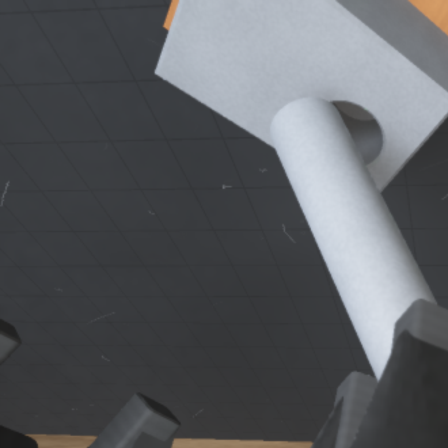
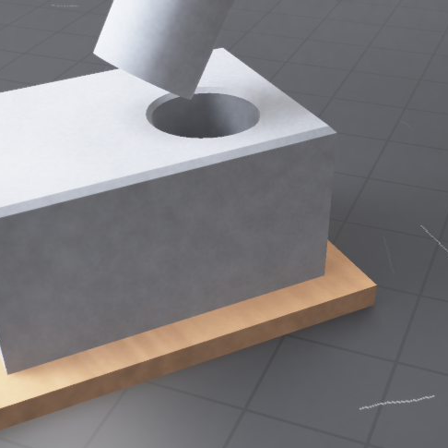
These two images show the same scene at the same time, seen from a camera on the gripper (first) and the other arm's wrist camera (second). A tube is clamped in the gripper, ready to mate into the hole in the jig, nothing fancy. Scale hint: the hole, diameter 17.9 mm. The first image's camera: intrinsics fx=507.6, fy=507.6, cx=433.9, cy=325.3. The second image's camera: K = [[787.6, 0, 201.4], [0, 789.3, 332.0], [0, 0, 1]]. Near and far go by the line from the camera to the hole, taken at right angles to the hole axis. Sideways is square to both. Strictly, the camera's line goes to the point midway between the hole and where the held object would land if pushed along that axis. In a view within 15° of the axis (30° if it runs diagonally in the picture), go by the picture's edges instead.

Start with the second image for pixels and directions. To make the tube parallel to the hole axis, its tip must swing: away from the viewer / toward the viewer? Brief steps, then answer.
If it were straight, the tube would be seen about 68° from end-on
It's seen about 86° from end-on
Its tail end leans 86 - 68 = 18° away from the viewer, so its tip points toward the viewer
Answer: Away
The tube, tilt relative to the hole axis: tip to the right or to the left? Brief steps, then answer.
Tip at (143, 75)
10 mm back along its center line: (169, 12)
If it were straight, that would be at (137, 9)
The difference has a component of 31.2 px to the right
At about 6.76 px/mm, that's 31.2 / 6.76 = 4.6 mm
Its tail end leans asin(4.6 / 10) = 27° that way, so its tip points to the left
Answer: Left
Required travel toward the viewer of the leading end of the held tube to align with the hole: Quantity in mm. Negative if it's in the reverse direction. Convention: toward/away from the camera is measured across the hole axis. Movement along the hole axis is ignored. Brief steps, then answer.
The second image: tip at (143, 75), hole at (205, 110)
The first image: tip at (306, 127), hole at (346, 138)
Let g be the gap along the axis, d the offset away from the second image's camera, and s the offset to the right in the second image
s ≈ -9.6 mm
In the second image it looks 5.5 mm out along the axis: 0.91 g + 0.41 d + 0.02 s = 5.5
In the first image it looks 1.0 mm out along the axis: 0.56 g - 0.65 d + 0.52 s = 1.0
Solving: g = 7.5 mm, d = -2.8 mm
Answer: -2.8
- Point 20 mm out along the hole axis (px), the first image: (331, 188)
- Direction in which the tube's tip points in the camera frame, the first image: [-0.43, -0.84, 0.33]
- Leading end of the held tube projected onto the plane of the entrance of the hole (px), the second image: (146, 121)
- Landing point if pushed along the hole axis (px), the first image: (312, 110)
